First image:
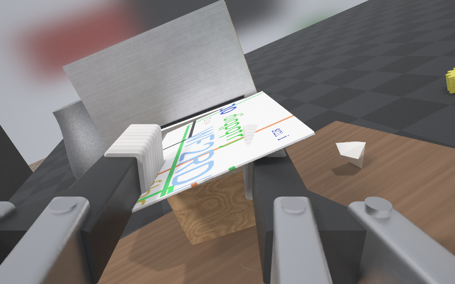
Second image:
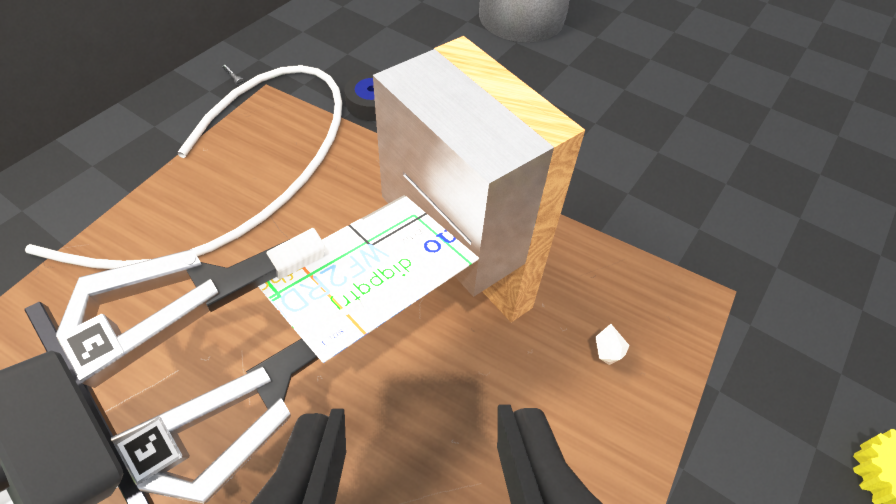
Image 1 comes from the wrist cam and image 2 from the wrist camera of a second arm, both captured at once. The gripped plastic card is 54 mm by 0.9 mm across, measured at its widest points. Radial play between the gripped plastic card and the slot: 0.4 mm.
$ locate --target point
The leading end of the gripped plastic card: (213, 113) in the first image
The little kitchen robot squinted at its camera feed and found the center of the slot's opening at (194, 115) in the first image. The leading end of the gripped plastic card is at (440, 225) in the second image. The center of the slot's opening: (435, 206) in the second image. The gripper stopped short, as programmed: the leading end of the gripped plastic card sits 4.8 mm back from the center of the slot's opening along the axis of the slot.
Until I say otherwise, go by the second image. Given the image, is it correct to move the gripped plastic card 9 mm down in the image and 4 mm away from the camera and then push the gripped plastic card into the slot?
Not yet. That move goes the wrong way. Swing the gripped plastic card's back end 6.7° away from the camera, pivoting on its leading end. Roll it 2.6° clockwise, as seen from its back end. Move the gripped plastic card 9 mm up in the image and 4 mm away from the camera. Then push it straight in.

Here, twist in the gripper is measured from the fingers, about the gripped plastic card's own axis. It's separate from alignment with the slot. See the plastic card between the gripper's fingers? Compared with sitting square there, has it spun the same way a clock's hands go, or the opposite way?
It has spun the opposite way to a clock's hands, by 23.7°.
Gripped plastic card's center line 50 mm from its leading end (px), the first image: (212, 139)
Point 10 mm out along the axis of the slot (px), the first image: (192, 121)
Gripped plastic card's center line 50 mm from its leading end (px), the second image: (356, 276)
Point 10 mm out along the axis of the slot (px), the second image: (419, 215)
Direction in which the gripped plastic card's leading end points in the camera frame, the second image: [0.74, -0.46, 0.49]
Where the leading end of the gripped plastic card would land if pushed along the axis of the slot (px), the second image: (447, 221)
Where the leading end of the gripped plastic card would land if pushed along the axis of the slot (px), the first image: (213, 110)

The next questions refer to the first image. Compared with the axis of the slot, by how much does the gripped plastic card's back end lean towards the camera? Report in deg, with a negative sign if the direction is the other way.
6.8

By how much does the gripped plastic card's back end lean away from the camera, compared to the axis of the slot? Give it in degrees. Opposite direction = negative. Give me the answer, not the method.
-6.8
